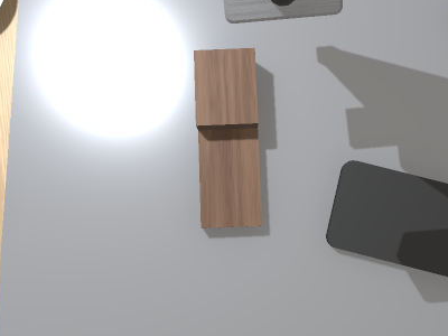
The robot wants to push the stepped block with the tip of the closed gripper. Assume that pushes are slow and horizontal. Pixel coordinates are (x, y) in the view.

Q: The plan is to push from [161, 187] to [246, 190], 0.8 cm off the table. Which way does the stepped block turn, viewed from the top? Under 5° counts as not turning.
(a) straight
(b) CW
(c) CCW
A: c
